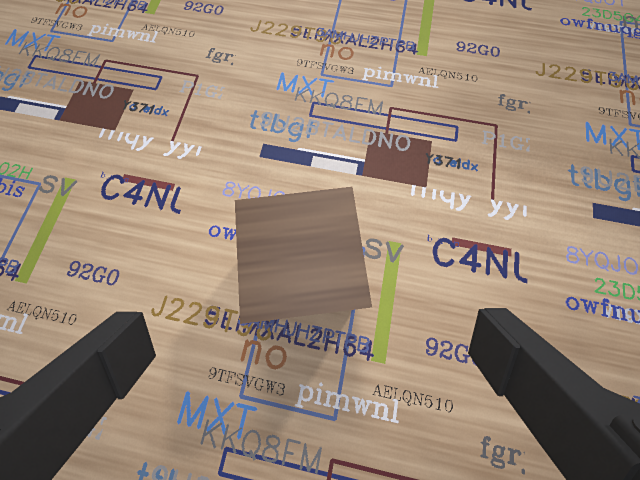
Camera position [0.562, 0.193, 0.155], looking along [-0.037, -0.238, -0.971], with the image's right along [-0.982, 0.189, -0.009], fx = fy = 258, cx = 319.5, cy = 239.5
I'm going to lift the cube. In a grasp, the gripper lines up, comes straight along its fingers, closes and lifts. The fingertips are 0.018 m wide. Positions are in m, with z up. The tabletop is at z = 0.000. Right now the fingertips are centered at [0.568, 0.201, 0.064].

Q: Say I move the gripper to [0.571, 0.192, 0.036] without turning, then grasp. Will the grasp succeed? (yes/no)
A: yes

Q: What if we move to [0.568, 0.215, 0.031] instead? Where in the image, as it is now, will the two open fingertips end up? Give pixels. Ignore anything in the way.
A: [198, 357] and [440, 355]

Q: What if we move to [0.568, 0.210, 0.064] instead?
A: [151, 361] and [481, 359]

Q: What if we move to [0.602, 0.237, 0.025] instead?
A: [131, 425] and [375, 423]

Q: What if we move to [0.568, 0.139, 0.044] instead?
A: [173, 192] and [404, 189]

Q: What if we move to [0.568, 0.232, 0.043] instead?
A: [187, 411] and [468, 409]

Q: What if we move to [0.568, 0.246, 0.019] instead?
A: [216, 424] and [449, 422]

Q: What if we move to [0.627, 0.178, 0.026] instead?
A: [77, 301] and [296, 299]
